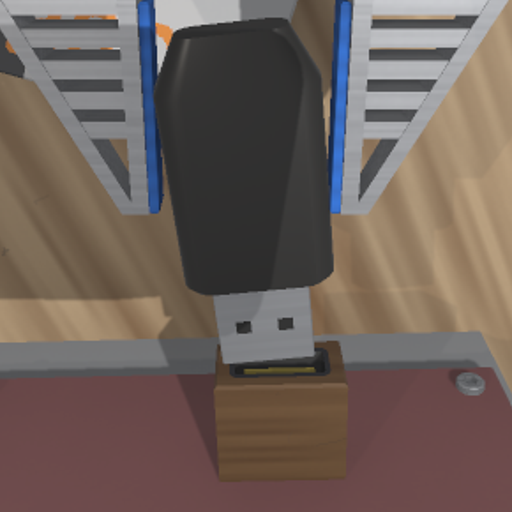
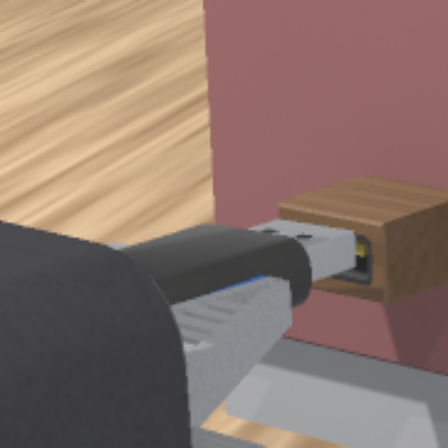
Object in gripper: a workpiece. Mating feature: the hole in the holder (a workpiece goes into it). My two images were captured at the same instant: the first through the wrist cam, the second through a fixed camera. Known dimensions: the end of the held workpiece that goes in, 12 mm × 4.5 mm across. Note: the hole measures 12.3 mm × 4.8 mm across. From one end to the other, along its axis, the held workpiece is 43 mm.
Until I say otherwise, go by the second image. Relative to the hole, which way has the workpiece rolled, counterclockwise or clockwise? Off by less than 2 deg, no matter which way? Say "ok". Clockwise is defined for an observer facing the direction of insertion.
ok
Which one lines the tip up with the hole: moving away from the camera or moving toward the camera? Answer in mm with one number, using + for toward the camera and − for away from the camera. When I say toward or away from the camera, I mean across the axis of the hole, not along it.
-2
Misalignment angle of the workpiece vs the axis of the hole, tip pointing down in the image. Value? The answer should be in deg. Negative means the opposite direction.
0
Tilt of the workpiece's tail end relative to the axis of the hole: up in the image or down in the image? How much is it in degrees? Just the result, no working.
0 deg
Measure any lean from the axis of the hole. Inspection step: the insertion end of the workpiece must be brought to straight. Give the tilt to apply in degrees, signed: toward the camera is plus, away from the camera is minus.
5°
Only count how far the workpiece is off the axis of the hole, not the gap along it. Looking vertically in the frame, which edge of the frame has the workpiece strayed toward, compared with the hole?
The top edge
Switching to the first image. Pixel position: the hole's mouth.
[279, 362]
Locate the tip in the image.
[268, 350]
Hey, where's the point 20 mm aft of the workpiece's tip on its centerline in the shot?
[252, 217]
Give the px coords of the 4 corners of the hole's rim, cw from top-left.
[235, 352], [322, 350], [326, 372], [234, 374]
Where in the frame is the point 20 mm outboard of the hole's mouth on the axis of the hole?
[277, 232]
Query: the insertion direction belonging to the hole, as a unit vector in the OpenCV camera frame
[0.03, 0.91, 0.40]
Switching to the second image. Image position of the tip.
[316, 242]
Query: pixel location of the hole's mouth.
[330, 253]
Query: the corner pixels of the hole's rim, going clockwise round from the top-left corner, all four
[292, 227], [367, 241], [368, 280], [294, 264]
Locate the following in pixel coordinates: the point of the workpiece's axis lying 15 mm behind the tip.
[235, 269]
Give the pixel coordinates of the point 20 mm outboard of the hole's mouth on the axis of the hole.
[213, 293]
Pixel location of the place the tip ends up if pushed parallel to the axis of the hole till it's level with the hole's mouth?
[338, 235]
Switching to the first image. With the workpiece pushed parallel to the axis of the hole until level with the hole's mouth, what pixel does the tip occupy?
[269, 374]
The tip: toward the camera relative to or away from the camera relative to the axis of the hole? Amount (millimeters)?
3 mm toward
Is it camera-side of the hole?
Yes.
